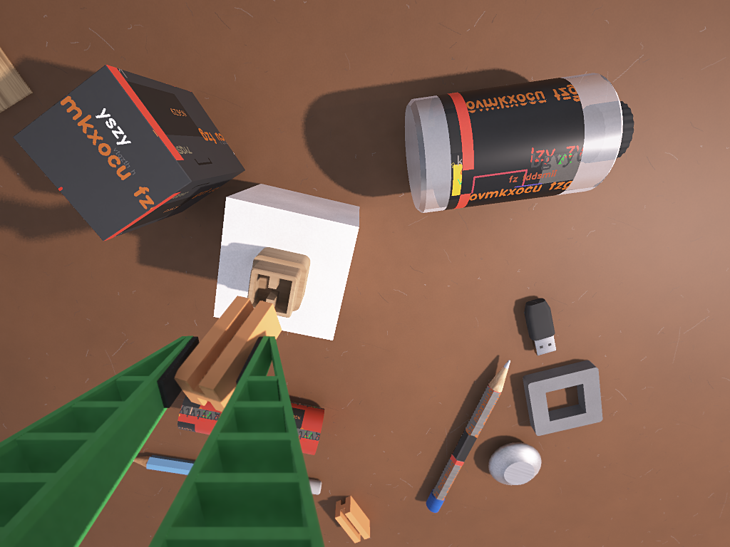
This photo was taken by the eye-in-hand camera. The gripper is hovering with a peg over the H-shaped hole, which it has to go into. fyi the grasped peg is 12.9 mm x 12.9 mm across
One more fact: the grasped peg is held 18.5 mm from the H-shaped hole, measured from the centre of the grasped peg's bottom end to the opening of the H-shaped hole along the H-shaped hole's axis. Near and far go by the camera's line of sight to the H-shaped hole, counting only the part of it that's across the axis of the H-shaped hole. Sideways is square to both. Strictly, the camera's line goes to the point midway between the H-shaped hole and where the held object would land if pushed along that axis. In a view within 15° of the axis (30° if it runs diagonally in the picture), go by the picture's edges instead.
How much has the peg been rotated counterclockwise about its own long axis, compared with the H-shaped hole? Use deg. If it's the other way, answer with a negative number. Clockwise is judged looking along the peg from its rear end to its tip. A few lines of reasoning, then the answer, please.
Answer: Across its tip, its midline runs from x=243, y=308 to x=277, y=316
Matched to the H-shaped hole, that would run from x=242, y=305 to x=278, y=319
So it's rolled about 13° counterclockwise
Final answer: 13
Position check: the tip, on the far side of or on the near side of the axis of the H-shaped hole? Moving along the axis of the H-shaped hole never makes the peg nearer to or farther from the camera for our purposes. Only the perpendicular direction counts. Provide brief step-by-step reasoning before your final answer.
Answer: Tip at x=260, y=312, H-shaped hole at x=271, y=294
Gap along the axis ≈ 18.5 mm
Pushed straight in, it lands at x=273, y=291
Its miss has a component of 3.7 px to the near side
Scale that way ≈ 2.43 px/mm
Offset = 3.7 / 2.43 = 1.5 mm
Final answer: near side
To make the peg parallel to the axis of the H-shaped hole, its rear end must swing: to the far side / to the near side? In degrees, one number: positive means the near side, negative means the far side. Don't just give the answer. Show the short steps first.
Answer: If it were straight, the peg would be seen about 30° from end-on
It's seen about 60° from end-on
Its rear end leans 60 - 30 = 30° to the far side, so its tip points to the near side
Final answer: 30
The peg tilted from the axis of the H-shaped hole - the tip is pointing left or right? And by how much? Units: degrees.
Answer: 4° right
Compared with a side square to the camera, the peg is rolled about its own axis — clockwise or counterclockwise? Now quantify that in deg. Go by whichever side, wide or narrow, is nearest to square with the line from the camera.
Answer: 36° counterclockwise
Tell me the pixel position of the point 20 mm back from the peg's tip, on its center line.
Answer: x=224, y=363
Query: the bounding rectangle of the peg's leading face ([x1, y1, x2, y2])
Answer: [239, 296, 281, 328]
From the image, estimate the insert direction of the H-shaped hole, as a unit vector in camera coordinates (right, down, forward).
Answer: [-0.01, -0.33, 0.94]
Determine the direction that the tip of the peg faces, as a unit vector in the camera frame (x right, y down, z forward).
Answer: [0.32, -0.66, 0.68]
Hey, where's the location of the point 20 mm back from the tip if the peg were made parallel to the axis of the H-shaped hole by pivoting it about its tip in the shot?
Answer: x=241, y=344
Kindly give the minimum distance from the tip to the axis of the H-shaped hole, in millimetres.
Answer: 1.5
